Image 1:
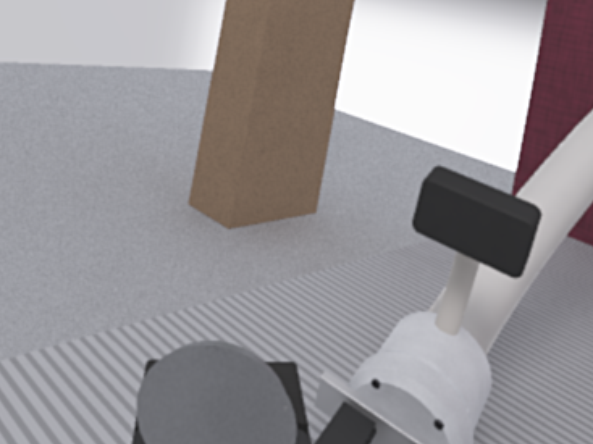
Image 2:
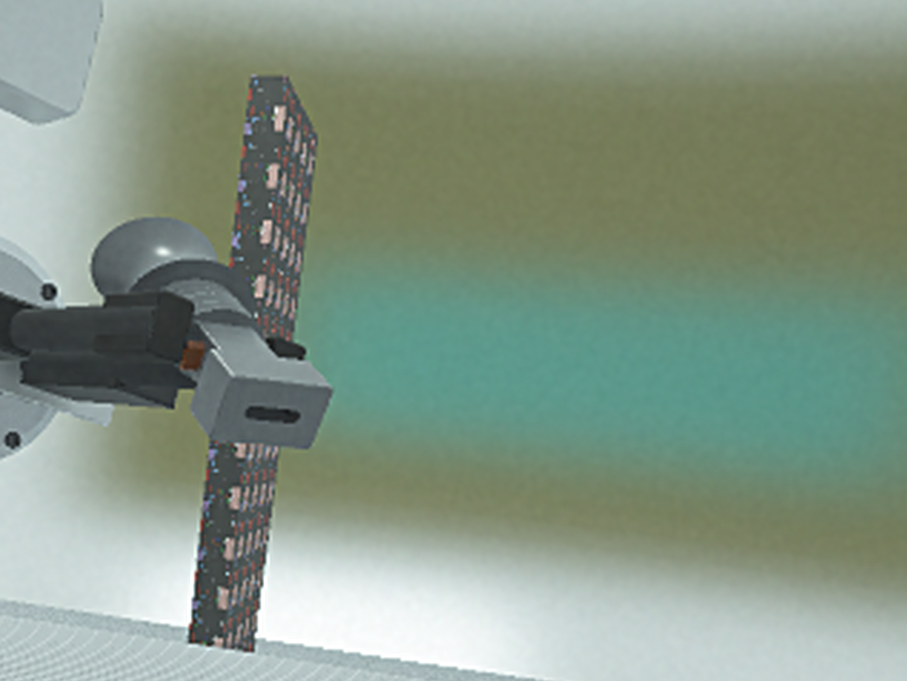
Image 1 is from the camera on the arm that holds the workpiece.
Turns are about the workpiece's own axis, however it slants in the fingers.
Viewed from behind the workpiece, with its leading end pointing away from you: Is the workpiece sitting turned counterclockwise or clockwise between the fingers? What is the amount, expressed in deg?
13° clockwise

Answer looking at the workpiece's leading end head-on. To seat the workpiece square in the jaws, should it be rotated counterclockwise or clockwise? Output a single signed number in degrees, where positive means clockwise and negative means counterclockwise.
13

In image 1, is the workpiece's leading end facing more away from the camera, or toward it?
Away
